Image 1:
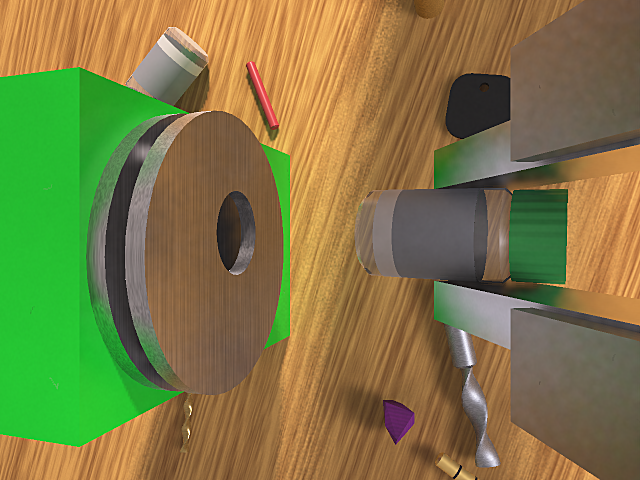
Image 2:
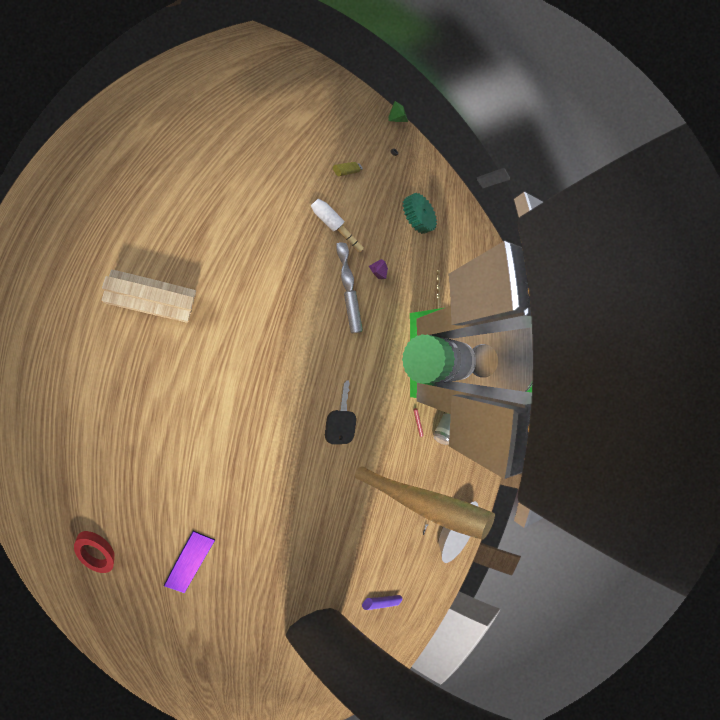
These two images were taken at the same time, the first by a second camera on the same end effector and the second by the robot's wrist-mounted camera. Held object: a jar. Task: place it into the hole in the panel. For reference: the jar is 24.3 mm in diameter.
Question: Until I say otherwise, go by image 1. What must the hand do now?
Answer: Swing the jar's back end 8° further from the camera, pivoting on its leading end. Then slide it straight in.
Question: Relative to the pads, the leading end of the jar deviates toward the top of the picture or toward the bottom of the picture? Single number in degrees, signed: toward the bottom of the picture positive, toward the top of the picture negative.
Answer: -1
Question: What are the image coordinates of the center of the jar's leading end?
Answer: (367, 232)
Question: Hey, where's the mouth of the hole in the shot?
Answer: (237, 232)
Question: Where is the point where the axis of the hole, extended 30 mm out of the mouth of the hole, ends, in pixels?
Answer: (329, 232)
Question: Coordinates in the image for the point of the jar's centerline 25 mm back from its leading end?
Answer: (456, 234)
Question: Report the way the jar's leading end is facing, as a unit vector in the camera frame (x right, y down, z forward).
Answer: [-0.90, -0.02, 0.44]
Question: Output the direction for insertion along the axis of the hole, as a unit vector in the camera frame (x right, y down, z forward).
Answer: [-0.95, 0.00, 0.31]
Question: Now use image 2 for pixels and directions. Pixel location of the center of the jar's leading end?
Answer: (459, 361)
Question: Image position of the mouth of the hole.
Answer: (482, 360)
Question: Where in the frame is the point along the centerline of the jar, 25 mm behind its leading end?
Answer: (444, 360)
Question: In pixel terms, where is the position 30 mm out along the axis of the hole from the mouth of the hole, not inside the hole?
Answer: (466, 360)
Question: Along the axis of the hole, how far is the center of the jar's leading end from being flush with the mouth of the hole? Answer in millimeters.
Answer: 42 mm
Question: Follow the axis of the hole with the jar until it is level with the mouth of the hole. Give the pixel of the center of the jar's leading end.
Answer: (483, 360)
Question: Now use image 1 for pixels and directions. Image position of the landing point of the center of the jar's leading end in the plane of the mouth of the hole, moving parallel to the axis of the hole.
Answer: (236, 232)
